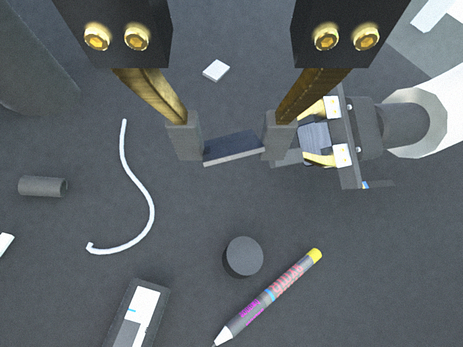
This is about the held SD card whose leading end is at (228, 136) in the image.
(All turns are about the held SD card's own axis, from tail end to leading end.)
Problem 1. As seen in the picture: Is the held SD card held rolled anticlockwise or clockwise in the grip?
Anticlockwise
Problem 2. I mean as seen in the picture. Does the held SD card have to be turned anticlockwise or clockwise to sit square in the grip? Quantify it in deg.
Clockwise, 14°
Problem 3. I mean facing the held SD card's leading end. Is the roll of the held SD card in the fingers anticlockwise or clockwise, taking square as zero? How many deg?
Clockwise, 14°
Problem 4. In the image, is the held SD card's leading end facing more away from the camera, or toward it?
Away
